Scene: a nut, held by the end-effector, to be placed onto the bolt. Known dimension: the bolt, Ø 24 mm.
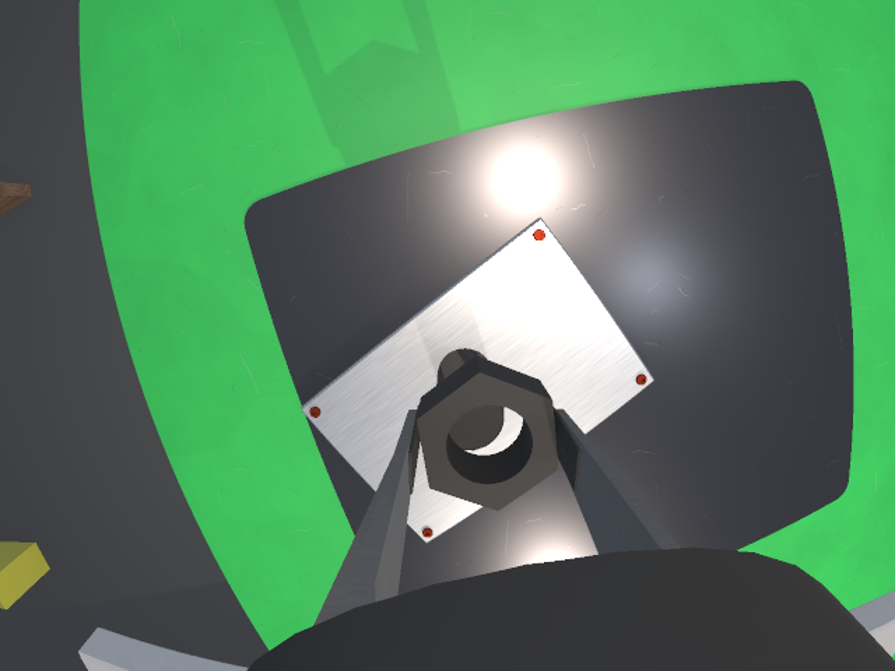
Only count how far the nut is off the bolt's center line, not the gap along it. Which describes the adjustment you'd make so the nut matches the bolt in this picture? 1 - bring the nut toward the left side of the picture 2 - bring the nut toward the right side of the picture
1

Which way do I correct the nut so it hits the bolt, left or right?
left

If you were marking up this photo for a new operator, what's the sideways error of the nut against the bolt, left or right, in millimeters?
Right, 5.0 mm

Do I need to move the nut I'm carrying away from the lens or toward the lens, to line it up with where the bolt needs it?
I need to move it toward the lens.

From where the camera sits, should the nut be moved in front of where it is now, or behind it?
in front
